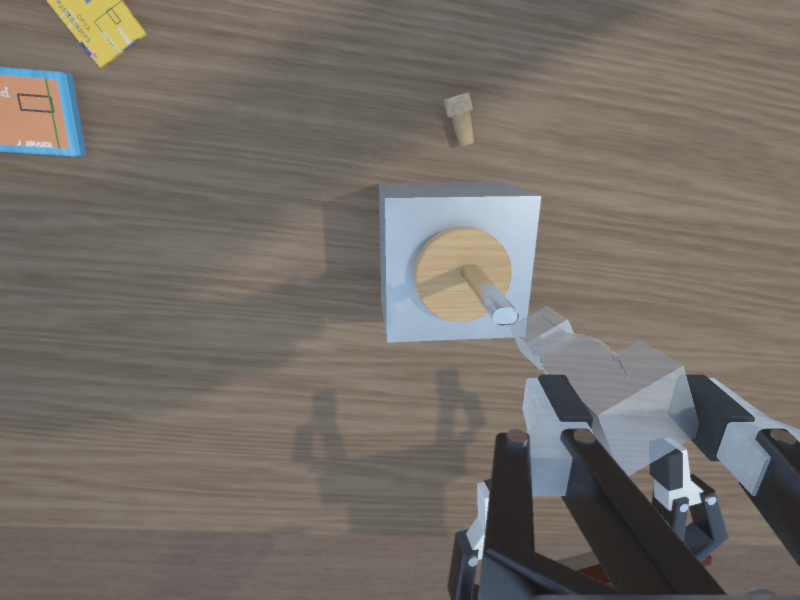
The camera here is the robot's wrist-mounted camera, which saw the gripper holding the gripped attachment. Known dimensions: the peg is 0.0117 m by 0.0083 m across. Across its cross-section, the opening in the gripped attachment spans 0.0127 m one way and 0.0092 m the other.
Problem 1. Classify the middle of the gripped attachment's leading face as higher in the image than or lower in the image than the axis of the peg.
Higher
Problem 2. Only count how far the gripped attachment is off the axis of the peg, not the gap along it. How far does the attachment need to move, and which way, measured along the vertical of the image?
4 mm toward the bottom
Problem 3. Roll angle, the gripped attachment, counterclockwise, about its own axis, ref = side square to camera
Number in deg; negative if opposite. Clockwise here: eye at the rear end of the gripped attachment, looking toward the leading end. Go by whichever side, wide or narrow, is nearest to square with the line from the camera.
-23
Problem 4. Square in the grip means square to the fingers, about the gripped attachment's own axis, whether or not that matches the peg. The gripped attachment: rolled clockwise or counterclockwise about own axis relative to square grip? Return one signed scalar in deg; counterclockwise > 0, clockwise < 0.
28
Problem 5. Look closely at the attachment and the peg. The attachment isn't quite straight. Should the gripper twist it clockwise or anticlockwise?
clockwise
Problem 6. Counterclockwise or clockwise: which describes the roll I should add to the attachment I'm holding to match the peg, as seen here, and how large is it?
Clockwise, 27°.
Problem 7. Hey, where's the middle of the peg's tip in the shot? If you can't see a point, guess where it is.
[506, 317]
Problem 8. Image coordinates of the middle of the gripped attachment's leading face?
[533, 329]
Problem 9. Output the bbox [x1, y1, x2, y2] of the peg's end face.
[496, 311, 517, 323]
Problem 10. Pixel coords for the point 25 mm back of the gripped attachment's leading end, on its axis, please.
[569, 358]
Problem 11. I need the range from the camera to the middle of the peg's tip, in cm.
19.6 cm
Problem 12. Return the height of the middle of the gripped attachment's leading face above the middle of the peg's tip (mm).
20
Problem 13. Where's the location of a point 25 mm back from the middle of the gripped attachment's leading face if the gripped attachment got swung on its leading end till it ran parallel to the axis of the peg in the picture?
[561, 360]
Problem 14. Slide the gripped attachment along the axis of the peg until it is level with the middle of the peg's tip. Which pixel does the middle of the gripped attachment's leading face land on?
[516, 309]
